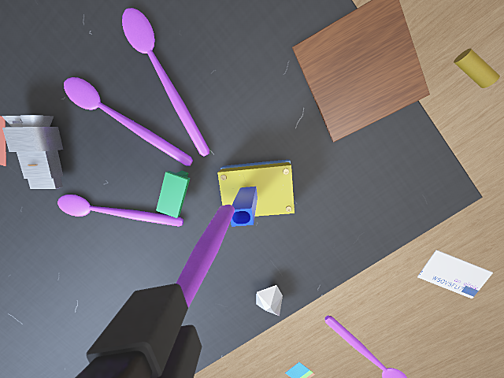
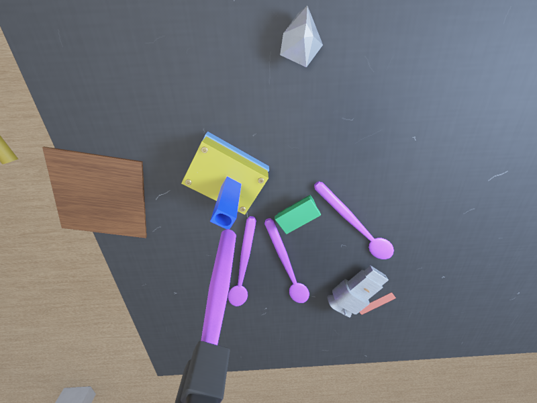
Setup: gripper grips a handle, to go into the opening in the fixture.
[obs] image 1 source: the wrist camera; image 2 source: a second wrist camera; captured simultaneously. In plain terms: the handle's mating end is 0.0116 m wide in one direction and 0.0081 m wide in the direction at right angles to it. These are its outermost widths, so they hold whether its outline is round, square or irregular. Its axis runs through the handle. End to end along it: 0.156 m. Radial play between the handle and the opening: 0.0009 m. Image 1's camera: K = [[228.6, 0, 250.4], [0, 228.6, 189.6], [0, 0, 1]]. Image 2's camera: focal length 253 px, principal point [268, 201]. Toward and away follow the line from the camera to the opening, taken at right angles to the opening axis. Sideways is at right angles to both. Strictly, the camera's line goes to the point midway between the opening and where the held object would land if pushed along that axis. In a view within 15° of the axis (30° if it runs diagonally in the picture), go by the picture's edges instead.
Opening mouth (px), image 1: [241, 217]
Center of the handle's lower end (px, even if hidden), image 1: [227, 208]
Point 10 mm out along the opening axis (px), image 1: [239, 223]
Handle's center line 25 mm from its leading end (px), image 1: [220, 222]
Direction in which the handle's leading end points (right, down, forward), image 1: [0.07, -0.25, 0.96]
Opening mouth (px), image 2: [223, 219]
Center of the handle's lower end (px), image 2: [229, 232]
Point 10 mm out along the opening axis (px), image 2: [221, 227]
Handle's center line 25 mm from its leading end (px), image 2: [225, 252]
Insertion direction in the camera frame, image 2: [-0.03, -0.47, 0.88]
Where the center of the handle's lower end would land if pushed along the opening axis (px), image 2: [229, 231]
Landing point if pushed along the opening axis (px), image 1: [227, 208]
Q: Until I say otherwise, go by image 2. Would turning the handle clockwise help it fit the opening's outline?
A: Yes.
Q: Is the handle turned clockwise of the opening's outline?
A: No.
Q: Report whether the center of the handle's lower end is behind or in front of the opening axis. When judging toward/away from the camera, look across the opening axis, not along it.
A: Behind
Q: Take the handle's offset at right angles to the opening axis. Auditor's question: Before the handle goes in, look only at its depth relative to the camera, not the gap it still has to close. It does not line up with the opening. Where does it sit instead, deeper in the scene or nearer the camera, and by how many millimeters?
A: Deeper in the scene, 10.1 mm
